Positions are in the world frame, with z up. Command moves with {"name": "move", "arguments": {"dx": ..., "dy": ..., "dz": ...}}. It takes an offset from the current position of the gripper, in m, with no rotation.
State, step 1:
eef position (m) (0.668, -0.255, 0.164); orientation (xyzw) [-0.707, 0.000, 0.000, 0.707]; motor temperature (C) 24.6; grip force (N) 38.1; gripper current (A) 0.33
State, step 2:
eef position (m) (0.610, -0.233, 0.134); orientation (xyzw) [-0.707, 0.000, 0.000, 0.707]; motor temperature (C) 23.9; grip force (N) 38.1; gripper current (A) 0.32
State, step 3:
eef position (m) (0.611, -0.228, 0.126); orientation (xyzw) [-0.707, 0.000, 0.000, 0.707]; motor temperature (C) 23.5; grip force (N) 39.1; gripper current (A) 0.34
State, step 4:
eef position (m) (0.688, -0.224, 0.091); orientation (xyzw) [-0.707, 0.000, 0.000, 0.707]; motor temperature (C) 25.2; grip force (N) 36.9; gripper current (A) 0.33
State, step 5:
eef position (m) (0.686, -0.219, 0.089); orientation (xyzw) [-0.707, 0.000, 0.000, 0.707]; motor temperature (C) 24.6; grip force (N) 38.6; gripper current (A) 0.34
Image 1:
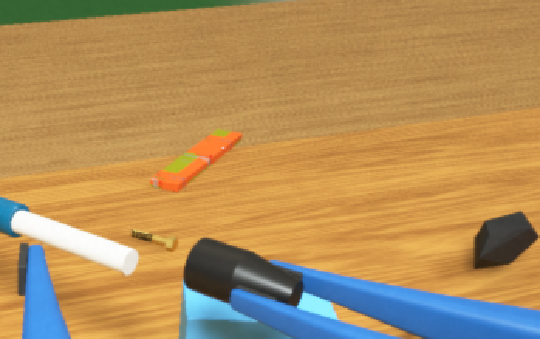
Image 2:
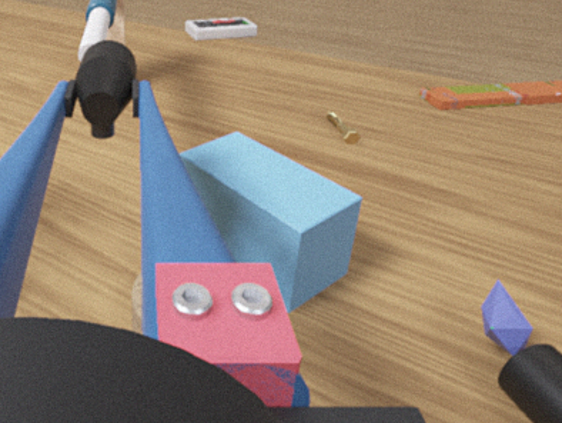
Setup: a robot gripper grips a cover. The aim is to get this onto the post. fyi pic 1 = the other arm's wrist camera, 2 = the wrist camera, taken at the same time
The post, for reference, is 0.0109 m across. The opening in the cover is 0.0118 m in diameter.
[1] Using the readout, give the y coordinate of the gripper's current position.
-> -0.219

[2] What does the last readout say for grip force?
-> 38.6 N
